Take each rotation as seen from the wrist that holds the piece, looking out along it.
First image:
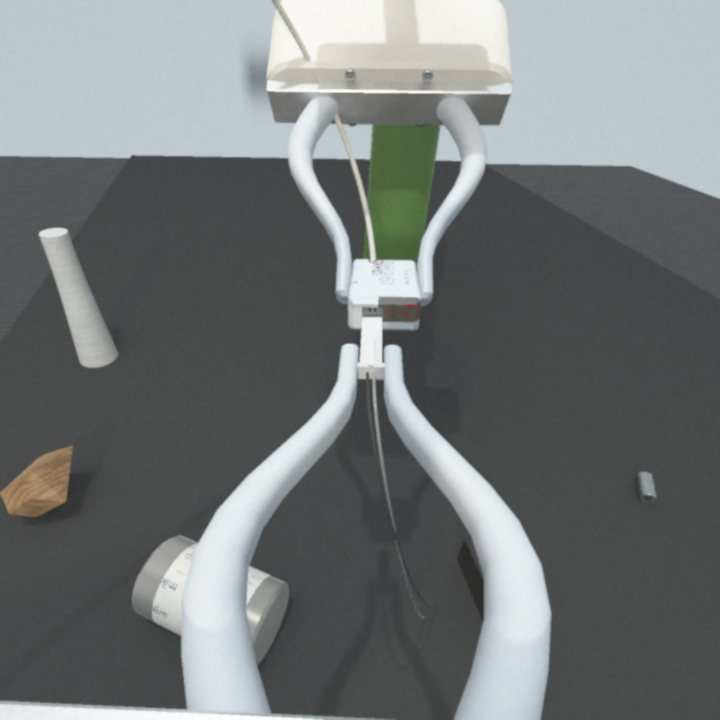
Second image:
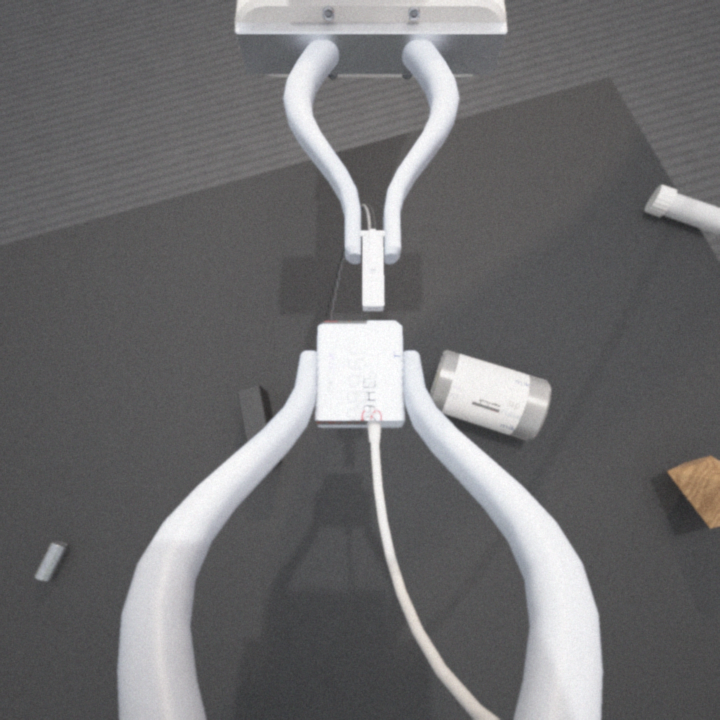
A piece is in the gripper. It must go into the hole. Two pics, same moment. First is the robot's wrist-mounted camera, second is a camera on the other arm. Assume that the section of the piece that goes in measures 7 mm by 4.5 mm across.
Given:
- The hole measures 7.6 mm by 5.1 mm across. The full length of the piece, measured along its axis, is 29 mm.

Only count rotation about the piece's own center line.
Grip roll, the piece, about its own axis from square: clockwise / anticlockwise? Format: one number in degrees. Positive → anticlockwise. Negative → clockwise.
0
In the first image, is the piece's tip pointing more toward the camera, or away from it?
away
